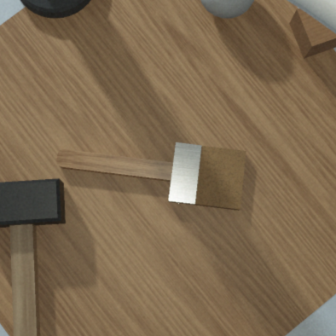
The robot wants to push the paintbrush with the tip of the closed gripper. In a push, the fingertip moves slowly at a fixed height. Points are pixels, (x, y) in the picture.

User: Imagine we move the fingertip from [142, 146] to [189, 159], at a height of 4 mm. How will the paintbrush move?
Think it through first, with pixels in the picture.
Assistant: In the picture, it goes mostly right.
The center of mass is at [173, 172].
The push's line passes above the center of mass.
Pushing right, above the center of mass, turns it clockwise.
Answer: It slides, and turns clockwise by about 5° (seen from above).
